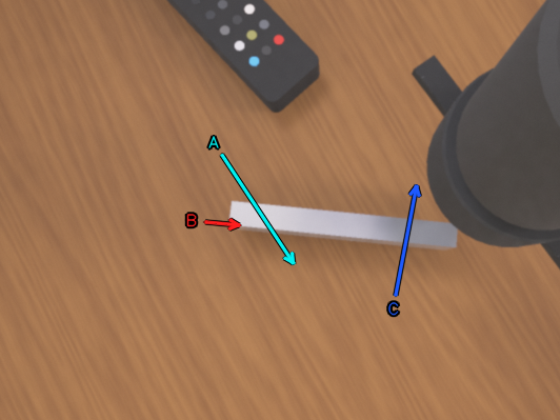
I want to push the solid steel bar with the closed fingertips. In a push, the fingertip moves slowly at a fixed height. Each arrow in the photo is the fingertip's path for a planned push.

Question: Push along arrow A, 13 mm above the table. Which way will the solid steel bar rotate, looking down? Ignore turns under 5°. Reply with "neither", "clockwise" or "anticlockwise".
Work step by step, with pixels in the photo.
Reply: The push goes from (222, 155) to (293, 262).
In the photo, it goes mostly down.
The center of mass is at (343, 226).
The push's line passes left of the center of mass.
Pushing down, left of the center of mass, turns it counterclockwise.
Answer: anticlockwise
